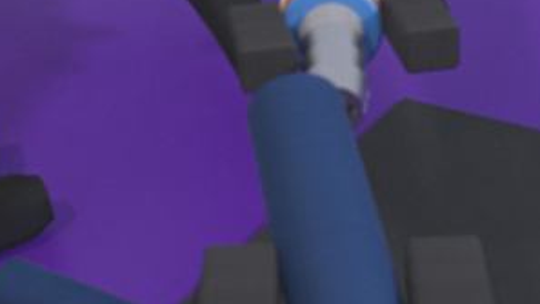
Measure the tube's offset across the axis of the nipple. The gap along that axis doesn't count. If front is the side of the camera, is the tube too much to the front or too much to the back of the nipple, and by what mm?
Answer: Too much to the front, 4.7 mm.
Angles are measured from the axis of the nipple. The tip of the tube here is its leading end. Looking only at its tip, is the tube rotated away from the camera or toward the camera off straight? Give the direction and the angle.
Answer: Toward the camera, 16°
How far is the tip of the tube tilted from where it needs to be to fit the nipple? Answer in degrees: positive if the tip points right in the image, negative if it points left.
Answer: -10°
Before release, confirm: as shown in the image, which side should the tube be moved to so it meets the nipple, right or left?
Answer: Right
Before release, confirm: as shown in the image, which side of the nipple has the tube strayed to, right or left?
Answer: Left
